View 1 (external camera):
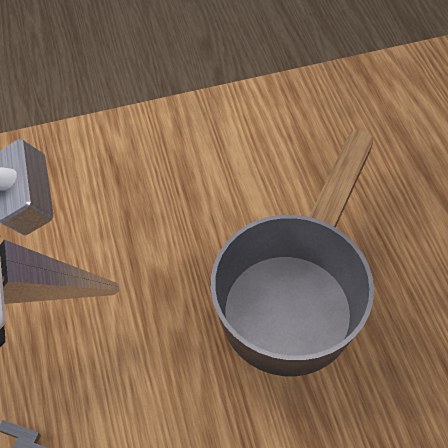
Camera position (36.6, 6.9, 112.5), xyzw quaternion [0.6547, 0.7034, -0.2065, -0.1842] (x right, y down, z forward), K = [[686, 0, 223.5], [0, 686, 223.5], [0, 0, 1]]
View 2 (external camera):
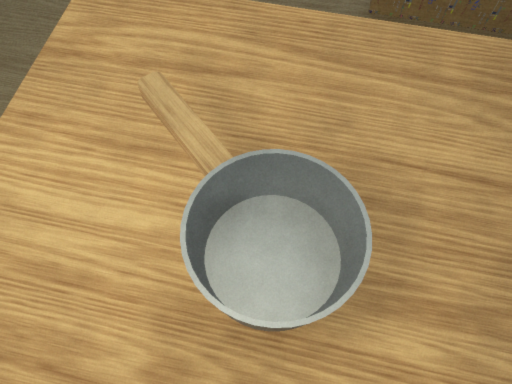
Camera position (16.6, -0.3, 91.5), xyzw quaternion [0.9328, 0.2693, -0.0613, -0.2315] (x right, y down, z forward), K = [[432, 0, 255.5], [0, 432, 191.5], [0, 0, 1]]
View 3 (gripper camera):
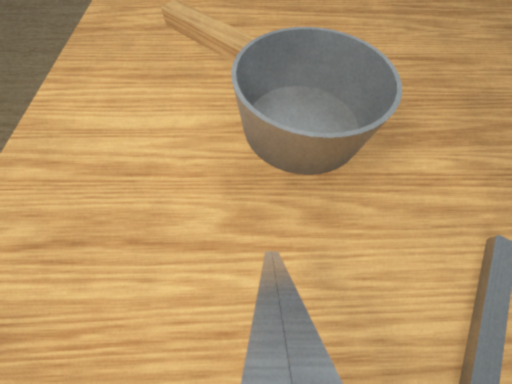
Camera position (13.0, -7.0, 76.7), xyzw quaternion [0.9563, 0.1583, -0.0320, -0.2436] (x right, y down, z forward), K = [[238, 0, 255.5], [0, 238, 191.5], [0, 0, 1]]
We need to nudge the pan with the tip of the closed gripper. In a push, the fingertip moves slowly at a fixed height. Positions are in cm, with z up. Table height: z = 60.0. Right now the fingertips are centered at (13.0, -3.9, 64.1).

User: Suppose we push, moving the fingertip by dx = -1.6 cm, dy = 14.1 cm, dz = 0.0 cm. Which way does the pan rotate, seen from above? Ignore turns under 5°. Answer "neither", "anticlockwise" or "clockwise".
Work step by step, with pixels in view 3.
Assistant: The push goes from (271, 255) to (302, 82).
In view 3, it goes mostly up.
The center of mass is at (299, 104). Projected to the push's height, it's at (303, 84).
The push's line passes through the center of mass.
Pushing up, through the center of mass, slides it with almost no turn.
Answer: neither

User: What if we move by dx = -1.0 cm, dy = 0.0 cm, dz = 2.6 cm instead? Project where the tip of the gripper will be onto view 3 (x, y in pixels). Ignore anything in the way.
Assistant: (252, 233)

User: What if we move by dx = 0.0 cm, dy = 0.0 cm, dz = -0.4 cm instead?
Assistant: (270, 257)

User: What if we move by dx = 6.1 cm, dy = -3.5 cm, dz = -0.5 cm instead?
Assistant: (378, 377)

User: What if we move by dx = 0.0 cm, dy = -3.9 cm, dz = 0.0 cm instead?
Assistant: (246, 338)

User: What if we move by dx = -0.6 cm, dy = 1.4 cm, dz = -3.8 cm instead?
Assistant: (264, 246)

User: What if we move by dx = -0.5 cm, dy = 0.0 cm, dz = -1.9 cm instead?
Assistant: (261, 261)

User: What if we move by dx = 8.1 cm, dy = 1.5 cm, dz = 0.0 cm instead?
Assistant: (432, 279)
